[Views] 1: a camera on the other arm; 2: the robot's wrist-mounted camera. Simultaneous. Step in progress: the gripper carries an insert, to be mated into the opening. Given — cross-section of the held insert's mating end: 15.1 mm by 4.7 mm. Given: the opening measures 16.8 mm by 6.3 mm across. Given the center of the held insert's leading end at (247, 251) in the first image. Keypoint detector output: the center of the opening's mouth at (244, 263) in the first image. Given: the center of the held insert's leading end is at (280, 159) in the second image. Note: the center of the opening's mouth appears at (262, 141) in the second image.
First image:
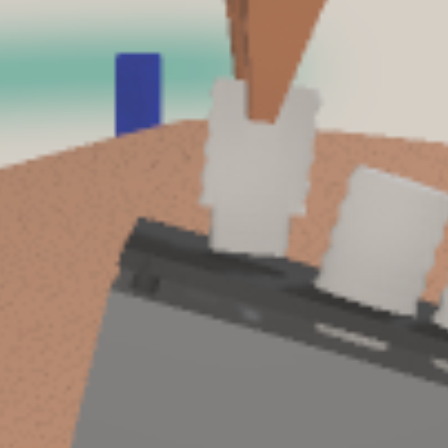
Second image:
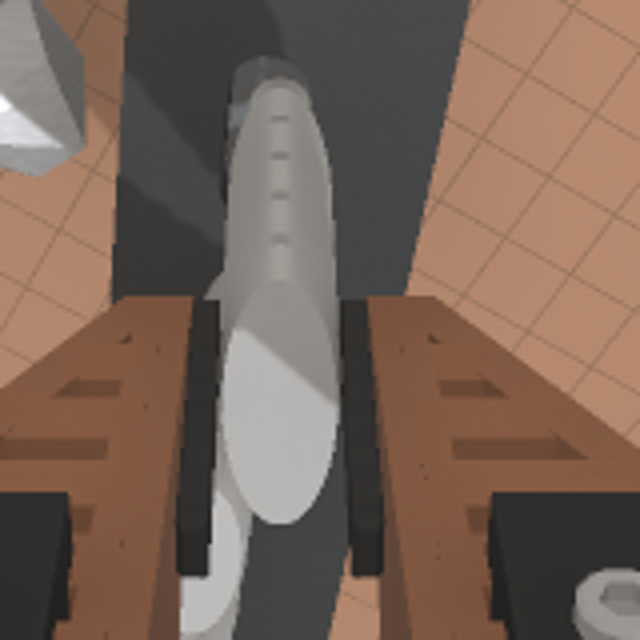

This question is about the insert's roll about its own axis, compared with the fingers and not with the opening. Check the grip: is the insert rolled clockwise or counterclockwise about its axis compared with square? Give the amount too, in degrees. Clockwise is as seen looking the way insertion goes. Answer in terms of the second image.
0°
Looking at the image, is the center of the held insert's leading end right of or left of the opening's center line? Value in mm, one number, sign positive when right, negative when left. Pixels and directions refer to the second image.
1.6
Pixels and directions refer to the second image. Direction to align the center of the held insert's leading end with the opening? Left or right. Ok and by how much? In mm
left, 1.6 mm
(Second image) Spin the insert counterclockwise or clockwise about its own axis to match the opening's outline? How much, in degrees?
clockwise, 7°
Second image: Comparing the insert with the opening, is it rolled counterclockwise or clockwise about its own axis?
counterclockwise
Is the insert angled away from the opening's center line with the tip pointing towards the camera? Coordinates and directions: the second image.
no
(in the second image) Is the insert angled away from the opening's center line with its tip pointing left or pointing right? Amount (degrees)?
left, 5°
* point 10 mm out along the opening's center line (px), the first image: (259, 214)
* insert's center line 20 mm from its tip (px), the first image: (260, 147)
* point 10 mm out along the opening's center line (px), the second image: (247, 220)
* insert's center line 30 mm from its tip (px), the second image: (280, 385)
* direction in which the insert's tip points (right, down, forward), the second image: [0.00, -0.50, 0.86]
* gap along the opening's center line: 2.0 mm
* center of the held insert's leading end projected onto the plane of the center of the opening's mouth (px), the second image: (282, 143)
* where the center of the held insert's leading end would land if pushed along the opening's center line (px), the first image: (244, 261)
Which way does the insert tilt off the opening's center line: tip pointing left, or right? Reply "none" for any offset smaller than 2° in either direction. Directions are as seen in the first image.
right
